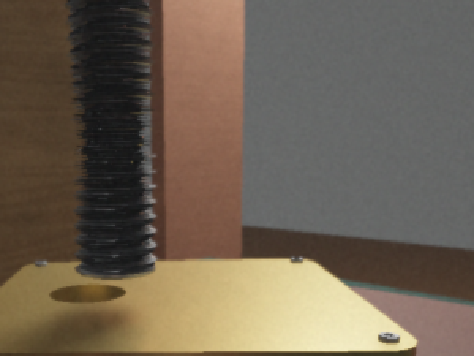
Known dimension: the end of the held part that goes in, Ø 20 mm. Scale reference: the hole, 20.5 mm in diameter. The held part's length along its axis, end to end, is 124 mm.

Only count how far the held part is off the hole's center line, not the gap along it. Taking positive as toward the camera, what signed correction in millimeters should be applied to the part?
-13.5 mm

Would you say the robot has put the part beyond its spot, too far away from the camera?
No

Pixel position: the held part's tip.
x=116, y=271

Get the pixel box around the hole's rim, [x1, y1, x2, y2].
[48, 284, 126, 303]

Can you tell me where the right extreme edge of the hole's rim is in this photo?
x=126, y=291

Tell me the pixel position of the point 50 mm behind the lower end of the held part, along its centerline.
x=110, y=53

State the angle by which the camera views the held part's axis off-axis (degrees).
78°

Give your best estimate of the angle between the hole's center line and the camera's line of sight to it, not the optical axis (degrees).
76°

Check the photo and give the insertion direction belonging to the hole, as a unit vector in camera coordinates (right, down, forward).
[0.02, 0.98, 0.19]

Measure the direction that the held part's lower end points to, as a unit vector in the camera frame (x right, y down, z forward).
[0.02, 0.98, 0.19]

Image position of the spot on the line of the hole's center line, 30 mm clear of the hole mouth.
x=83, y=178

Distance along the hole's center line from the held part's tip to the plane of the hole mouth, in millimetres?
8.4 mm

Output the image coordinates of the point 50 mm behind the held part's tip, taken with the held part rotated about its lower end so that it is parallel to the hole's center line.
x=109, y=53

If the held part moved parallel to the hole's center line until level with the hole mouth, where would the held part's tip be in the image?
x=117, y=305
